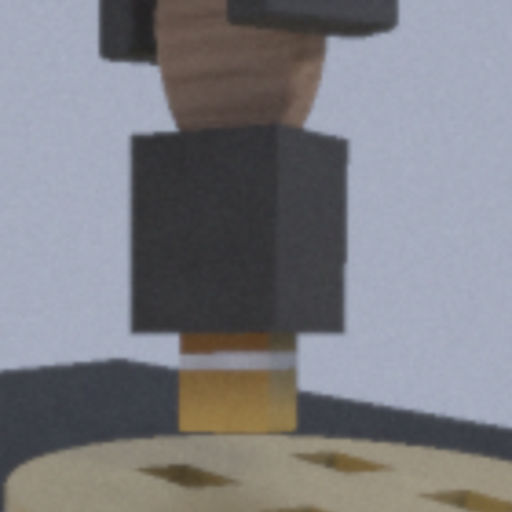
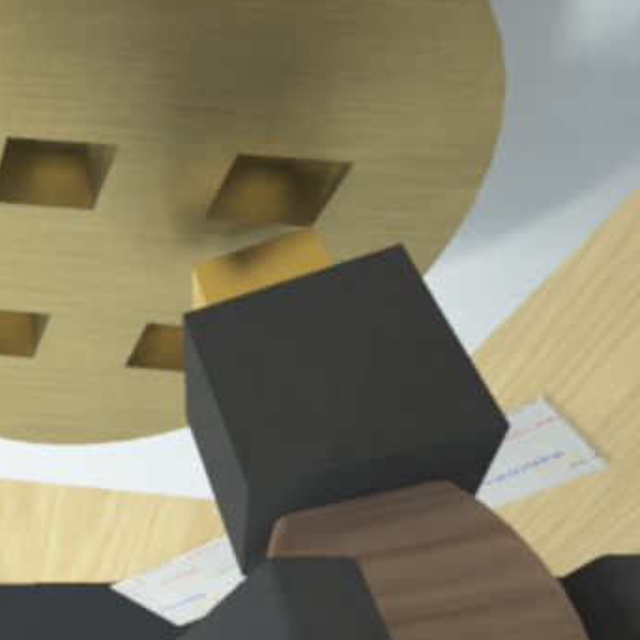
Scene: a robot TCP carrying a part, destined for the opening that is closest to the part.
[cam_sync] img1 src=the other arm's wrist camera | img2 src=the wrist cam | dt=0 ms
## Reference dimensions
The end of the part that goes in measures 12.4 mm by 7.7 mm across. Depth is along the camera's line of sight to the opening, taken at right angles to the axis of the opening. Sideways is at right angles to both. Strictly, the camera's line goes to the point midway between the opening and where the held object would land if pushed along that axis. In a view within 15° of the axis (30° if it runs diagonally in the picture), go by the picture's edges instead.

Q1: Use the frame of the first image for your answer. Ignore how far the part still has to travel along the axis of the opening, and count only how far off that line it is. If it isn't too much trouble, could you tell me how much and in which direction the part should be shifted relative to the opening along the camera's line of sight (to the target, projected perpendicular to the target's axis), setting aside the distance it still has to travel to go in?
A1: 3.4 mm toward the camera
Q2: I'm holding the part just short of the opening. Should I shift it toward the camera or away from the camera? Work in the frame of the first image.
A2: I should shift it toward the camera.
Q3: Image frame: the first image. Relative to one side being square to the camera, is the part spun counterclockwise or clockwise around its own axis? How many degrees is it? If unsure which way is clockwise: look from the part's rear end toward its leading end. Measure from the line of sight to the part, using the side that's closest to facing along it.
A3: clockwise, 28°
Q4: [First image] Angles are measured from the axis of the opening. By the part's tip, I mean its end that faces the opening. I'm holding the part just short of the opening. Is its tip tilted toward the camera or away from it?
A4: Toward the camera.
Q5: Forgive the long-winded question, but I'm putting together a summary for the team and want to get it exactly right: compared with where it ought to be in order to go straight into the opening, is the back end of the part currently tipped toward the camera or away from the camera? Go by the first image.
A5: Away
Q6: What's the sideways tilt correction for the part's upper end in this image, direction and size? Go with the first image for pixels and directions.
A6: Right, 3°
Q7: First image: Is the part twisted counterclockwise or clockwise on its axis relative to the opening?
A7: counterclockwise
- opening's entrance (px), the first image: (187, 475)
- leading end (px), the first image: (237, 431)
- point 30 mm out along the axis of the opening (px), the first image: (199, 226)
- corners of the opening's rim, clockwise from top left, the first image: (131, 468), (186, 463), (244, 483), (188, 488)
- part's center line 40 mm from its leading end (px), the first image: (240, 97)
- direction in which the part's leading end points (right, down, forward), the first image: [0.00, 0.99, 0.15]
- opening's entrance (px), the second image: (275, 191)
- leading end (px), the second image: (248, 269)
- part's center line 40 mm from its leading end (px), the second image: (375, 551)
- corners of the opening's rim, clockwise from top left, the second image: (237, 153), (355, 162), (311, 227), (202, 218)
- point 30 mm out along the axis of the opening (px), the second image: (339, 374)
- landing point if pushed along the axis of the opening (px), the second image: (240, 242)
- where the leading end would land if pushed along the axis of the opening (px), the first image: (235, 472)
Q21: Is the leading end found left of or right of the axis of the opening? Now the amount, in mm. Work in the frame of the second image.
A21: left, 4.7 mm
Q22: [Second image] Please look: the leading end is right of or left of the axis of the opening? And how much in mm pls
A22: left, 4.7 mm
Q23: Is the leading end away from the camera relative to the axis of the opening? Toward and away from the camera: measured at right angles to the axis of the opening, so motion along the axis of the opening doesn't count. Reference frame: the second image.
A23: yes
